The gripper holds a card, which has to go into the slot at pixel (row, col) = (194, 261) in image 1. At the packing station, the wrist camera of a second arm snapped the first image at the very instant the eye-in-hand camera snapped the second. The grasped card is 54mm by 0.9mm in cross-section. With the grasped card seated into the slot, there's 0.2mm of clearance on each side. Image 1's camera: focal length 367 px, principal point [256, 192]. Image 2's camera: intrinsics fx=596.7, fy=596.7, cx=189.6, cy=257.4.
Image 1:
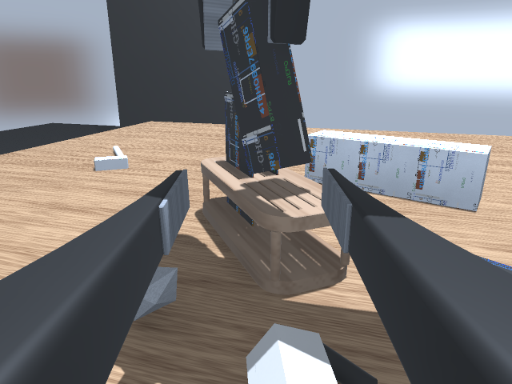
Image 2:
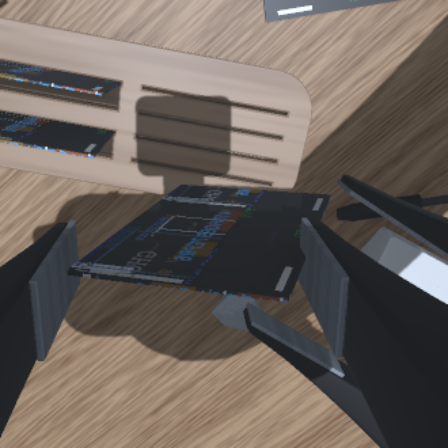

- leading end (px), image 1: [277, 169]
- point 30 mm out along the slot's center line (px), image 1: [262, 141]
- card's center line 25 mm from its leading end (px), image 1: [267, 119]
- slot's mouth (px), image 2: [202, 172]
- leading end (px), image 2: [253, 190]
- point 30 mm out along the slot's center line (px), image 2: [204, 190]
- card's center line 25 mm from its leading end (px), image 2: [235, 210]
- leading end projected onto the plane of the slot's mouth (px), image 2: [248, 179]
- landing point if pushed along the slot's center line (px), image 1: [276, 204]

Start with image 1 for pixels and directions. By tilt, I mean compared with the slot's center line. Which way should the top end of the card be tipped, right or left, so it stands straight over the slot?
It should be tipped right.

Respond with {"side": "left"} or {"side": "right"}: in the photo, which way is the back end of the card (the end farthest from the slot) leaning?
{"side": "left"}

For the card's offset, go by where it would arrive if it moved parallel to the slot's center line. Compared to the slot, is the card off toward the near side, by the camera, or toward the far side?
Toward the near side, 16 mm.

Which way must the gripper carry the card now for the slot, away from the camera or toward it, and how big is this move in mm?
Away from the camera, 16 mm.

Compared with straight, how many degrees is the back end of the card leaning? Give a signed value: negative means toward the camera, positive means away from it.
+14.1°

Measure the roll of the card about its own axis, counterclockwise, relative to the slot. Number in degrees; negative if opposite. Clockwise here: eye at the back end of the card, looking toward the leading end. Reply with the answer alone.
+10.7

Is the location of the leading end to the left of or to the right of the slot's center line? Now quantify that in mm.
right, 8 mm

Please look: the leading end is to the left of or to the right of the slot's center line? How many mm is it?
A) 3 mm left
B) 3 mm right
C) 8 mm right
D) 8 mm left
C

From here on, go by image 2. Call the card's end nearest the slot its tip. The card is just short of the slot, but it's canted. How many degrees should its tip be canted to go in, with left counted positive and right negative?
+18.6°

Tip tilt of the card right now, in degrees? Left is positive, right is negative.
-18.6°
